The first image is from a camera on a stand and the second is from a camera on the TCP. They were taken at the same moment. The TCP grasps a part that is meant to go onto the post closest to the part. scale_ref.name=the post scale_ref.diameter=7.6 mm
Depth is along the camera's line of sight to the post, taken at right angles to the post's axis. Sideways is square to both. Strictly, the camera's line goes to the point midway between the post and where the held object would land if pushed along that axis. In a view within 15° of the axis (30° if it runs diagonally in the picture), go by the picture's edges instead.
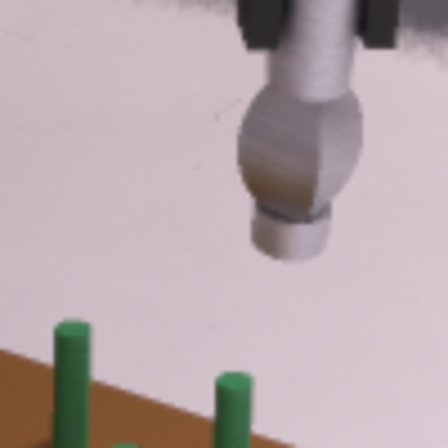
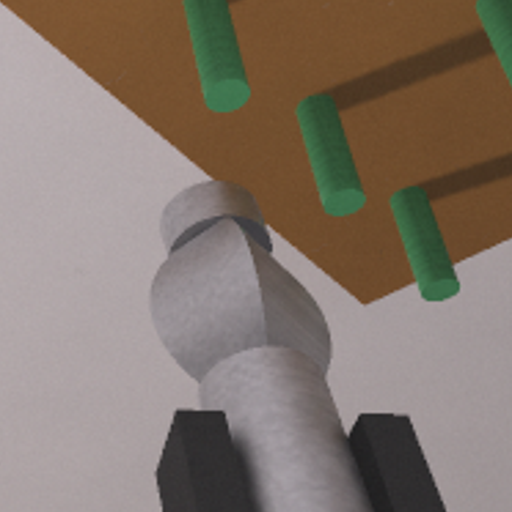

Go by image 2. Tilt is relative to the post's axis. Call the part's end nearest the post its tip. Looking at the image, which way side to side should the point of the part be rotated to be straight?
Right
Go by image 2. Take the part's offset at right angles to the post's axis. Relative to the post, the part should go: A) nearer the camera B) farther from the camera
B
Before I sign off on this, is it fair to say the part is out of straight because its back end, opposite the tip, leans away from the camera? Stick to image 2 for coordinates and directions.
No
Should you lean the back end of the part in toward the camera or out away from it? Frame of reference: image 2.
away
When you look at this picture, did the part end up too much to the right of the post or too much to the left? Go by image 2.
left
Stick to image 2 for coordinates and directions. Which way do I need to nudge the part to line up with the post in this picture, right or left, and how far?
Right, 6.9 mm
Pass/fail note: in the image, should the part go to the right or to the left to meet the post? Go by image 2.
To the right
